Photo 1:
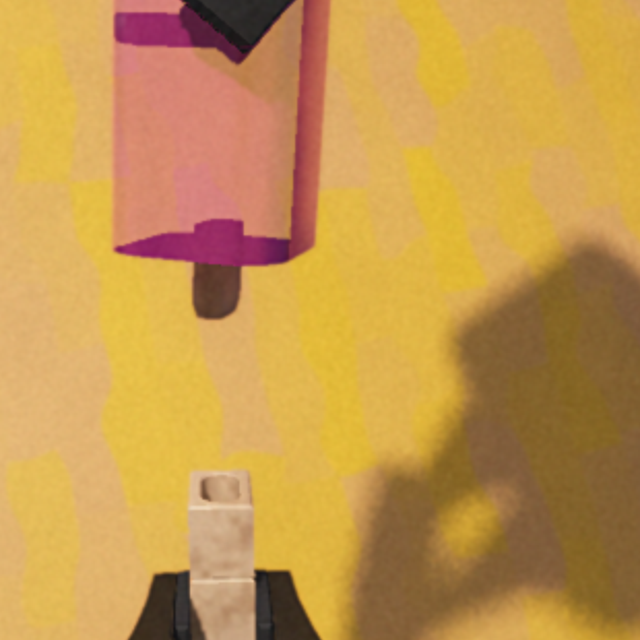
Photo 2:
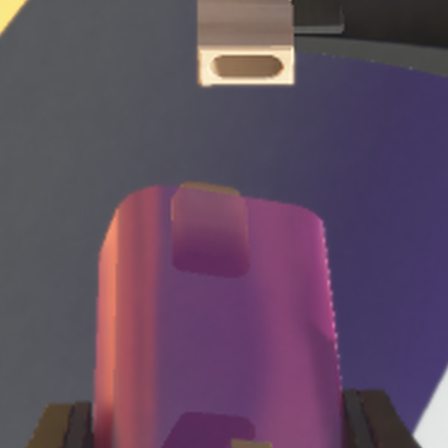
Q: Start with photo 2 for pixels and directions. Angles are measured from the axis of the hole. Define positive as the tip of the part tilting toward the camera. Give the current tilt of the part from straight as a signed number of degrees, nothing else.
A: -3
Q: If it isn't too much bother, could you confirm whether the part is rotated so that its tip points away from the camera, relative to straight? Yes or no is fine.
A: Yes
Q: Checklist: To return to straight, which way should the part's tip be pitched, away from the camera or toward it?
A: The tip should be pitched 3° toward the camera.
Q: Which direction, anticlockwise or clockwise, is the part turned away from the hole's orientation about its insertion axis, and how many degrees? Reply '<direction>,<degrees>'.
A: clockwise,18
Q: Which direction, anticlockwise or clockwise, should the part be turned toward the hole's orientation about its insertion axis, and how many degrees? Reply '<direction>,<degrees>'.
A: anticlockwise,18
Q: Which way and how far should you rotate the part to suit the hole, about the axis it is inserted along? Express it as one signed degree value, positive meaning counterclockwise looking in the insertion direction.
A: +18°
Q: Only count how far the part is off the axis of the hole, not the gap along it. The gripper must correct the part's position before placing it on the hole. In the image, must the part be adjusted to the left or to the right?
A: To the right
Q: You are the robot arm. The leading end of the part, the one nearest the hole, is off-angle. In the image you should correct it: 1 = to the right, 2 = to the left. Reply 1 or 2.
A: 1
